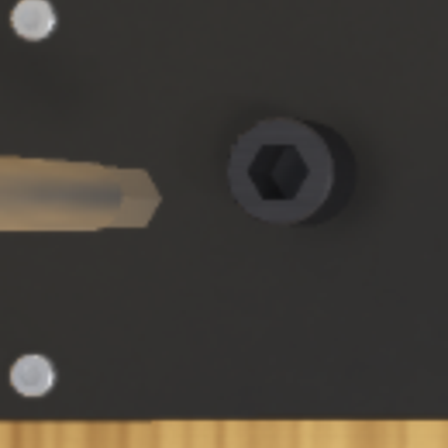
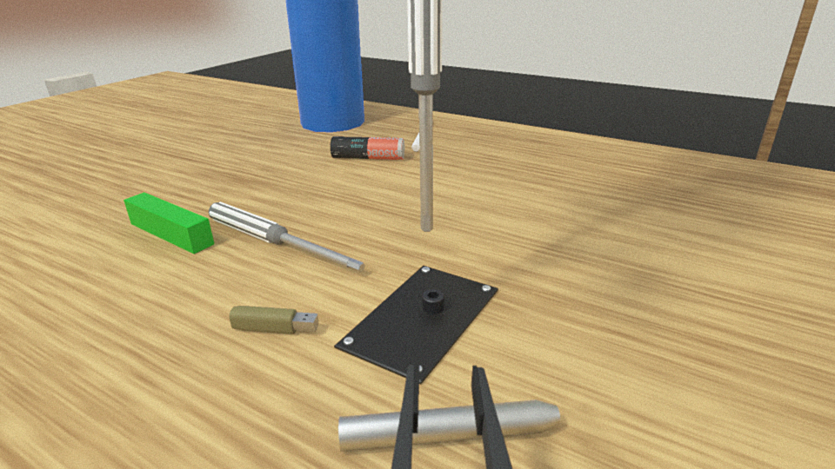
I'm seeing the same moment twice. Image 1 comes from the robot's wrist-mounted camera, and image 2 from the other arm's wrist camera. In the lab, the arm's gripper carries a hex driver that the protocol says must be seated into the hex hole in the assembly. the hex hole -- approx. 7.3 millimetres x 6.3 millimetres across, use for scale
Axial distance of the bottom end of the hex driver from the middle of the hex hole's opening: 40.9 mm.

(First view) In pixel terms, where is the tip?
(130, 198)

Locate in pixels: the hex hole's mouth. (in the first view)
(278, 171)

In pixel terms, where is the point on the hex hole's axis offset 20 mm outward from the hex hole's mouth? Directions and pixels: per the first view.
(212, 166)

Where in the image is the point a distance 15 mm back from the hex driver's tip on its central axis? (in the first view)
(65, 196)

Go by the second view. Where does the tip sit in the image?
(426, 229)

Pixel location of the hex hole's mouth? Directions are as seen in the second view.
(433, 295)

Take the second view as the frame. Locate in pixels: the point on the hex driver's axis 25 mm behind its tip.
(426, 186)

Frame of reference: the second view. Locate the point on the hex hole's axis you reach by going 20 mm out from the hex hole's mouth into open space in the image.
(433, 265)

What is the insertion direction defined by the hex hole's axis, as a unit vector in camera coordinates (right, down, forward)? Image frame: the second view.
[0.02, 0.87, 0.49]

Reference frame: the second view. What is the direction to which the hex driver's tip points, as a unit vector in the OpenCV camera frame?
[0.02, 0.87, 0.49]

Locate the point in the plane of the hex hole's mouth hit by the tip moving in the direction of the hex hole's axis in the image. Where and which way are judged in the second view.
(427, 293)

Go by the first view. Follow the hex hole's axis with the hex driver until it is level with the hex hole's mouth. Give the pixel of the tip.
(276, 204)

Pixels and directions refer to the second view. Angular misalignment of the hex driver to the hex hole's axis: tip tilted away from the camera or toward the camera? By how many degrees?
0.0°

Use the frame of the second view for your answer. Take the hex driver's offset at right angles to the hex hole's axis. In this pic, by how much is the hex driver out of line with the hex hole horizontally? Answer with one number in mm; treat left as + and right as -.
+3.2 mm

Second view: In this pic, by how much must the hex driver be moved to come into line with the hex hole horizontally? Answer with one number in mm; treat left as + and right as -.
-3.2 mm

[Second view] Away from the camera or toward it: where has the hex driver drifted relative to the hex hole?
Away from it
